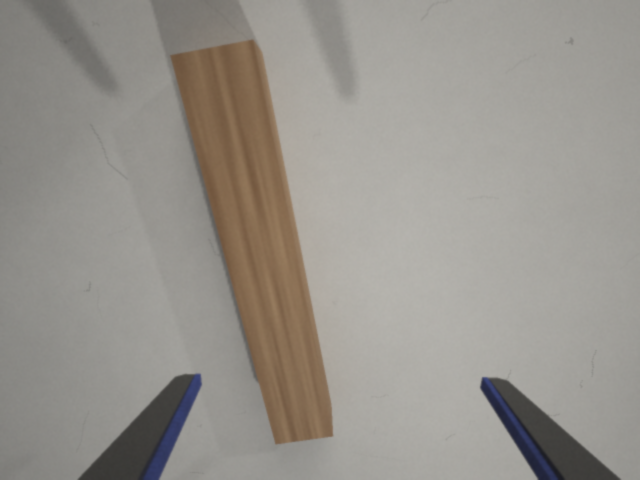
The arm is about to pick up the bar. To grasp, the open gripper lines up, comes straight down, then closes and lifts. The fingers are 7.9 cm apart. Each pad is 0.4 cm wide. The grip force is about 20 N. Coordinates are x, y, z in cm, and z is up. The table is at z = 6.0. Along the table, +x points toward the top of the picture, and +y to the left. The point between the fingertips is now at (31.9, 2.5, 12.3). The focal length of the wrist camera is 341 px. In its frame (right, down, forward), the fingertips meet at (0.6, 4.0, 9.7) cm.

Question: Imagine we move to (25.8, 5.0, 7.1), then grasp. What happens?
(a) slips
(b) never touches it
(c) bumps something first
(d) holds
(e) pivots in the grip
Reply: d

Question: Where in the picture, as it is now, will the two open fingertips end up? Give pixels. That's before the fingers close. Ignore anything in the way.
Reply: (198, 410) and (362, 411)

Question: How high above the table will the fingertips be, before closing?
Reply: 1.1 cm
